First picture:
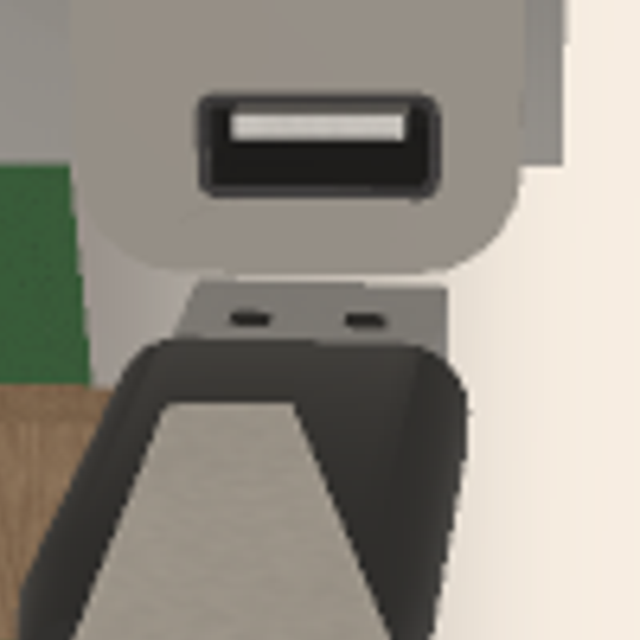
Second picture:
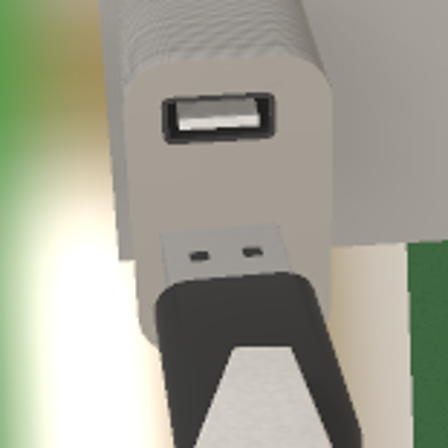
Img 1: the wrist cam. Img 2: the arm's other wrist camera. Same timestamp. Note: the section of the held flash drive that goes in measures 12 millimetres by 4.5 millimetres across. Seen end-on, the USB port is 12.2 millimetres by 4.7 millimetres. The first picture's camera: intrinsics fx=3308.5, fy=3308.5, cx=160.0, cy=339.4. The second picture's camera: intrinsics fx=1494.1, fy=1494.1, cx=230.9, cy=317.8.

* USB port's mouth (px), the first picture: [318, 146]
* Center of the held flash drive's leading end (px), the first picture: [322, 325]
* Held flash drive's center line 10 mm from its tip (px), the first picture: [298, 399]
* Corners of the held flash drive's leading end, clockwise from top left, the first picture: [195, 277], [449, 283], [449, 373], [197, 366]
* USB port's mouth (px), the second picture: [218, 118]
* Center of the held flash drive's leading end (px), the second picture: [219, 245]
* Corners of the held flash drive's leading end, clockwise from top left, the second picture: [160, 231], [277, 221], [278, 259], [162, 269]
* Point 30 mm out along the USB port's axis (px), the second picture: [240, 241]
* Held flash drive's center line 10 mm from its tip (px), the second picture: [232, 296]
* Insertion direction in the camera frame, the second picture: [-0.08, -0.53, 0.84]
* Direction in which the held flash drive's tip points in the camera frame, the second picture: [-0.13, -0.53, 0.84]
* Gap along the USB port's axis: 30.4 mm
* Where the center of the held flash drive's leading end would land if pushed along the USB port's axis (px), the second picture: [200, 120]
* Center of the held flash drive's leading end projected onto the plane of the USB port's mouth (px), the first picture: [356, 145]
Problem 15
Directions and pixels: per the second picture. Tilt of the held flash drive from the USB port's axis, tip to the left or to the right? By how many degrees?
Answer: Left, 3°
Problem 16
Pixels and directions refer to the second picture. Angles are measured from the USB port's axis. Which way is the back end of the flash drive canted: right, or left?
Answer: It's canted right.
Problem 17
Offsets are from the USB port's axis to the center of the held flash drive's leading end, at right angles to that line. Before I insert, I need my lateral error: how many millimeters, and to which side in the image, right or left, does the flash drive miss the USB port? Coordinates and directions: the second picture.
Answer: 2.1 mm, left
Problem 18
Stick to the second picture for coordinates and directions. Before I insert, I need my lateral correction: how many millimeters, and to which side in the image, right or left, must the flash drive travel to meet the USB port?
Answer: 2.1 mm, right
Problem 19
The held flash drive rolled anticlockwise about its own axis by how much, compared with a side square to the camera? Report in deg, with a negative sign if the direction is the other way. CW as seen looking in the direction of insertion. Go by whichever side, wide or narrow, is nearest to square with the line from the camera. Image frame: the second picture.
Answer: -10
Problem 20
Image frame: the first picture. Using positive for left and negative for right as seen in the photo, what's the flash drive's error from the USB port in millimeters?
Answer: -2.1 mm
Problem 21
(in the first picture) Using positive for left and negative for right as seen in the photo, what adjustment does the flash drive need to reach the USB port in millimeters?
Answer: +2.1 mm
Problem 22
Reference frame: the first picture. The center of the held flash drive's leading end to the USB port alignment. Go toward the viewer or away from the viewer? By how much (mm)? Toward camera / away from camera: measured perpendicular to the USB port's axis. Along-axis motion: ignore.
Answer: Away, 0.5 mm
